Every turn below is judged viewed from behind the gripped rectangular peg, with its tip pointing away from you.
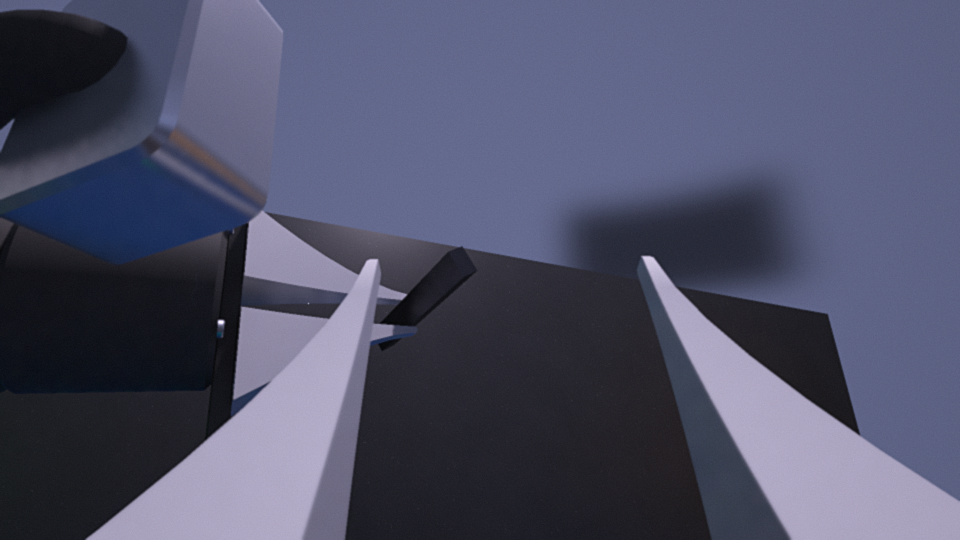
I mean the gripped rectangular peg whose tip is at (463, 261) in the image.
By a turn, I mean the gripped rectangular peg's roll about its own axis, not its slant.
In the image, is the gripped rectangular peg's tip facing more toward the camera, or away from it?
toward
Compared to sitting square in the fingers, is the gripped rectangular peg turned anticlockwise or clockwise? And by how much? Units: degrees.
clockwise, 28°
